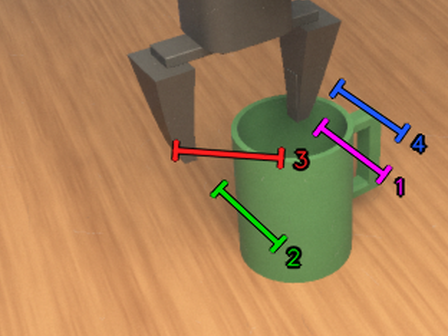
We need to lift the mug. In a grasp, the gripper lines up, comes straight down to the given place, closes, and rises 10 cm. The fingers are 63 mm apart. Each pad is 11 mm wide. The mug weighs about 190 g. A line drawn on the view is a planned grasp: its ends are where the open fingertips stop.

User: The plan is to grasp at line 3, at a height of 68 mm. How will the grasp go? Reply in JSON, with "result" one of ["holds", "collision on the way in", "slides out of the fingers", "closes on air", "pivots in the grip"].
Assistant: {"result": "holds"}
